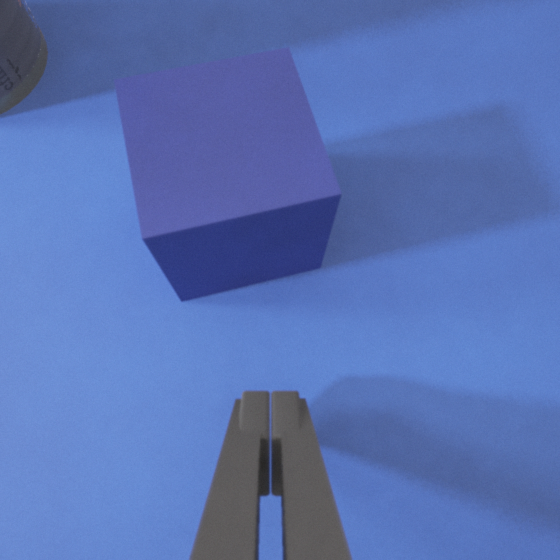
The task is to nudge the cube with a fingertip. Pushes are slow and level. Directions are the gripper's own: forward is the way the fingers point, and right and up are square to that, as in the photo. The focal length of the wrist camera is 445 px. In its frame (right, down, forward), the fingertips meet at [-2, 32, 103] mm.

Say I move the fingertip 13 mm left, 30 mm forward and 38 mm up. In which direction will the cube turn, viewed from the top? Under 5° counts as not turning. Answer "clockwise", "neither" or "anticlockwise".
clockwise

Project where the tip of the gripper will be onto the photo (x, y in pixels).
[221, 231]

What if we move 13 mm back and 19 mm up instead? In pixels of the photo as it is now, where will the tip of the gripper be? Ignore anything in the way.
[270, 372]
